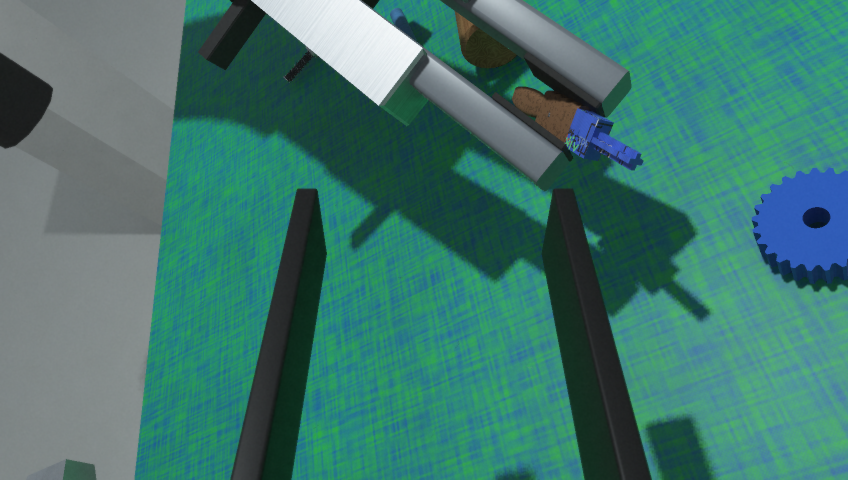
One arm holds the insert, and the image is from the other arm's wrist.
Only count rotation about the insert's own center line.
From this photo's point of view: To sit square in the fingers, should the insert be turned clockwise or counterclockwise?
clockwise
